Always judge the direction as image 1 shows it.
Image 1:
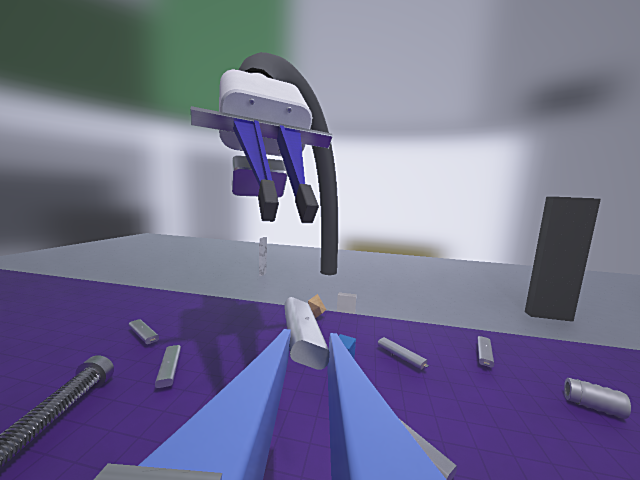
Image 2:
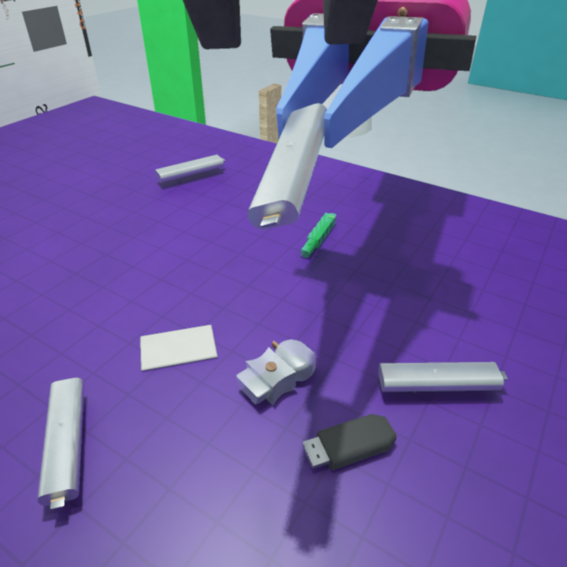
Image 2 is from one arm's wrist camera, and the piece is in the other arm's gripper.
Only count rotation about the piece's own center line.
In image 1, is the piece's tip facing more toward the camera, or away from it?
Away
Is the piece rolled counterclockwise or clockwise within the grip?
Clockwise
